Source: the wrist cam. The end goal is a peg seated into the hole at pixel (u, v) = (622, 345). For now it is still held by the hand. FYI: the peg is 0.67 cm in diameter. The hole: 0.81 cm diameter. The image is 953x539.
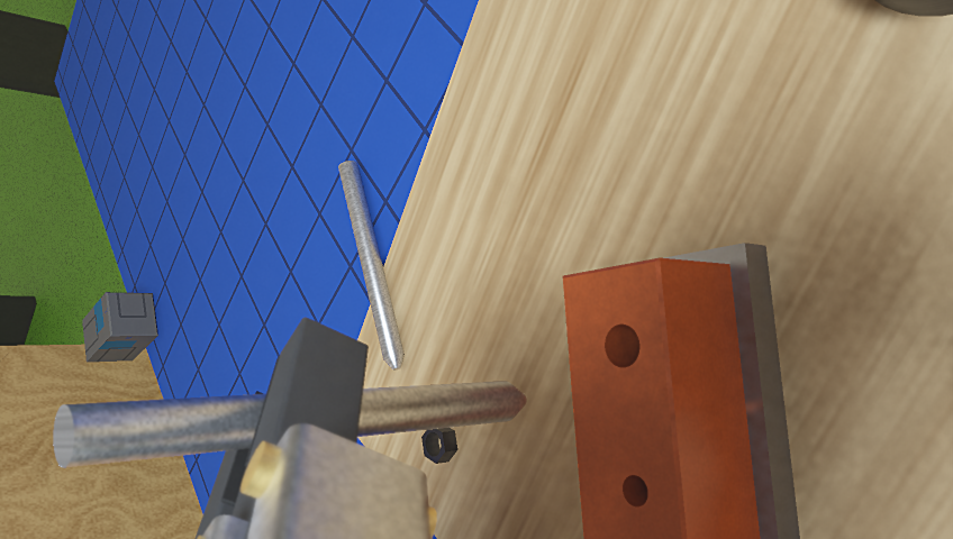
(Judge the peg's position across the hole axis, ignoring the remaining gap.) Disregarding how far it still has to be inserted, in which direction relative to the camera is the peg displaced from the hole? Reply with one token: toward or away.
away
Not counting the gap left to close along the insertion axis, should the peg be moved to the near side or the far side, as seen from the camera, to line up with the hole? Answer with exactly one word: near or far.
near
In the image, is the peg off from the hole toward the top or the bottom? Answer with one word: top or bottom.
bottom
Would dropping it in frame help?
No
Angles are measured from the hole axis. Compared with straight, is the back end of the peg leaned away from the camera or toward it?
Toward the camera
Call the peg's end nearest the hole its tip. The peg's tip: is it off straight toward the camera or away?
Away, by 2°.
